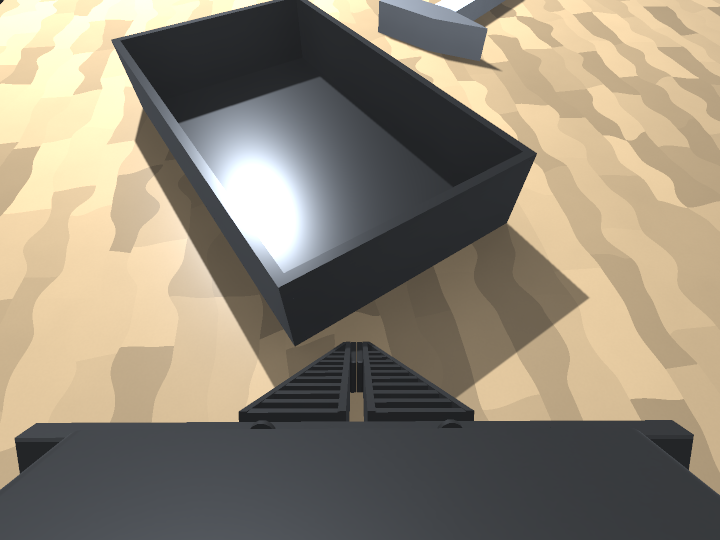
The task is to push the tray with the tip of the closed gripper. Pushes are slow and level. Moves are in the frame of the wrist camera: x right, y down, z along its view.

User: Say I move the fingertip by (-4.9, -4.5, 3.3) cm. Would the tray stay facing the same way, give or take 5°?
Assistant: No.

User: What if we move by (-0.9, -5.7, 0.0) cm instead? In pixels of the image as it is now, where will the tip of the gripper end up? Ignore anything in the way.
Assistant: (330, 194)

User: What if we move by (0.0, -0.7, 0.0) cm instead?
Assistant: (356, 336)

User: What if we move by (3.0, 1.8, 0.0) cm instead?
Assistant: (441, 407)
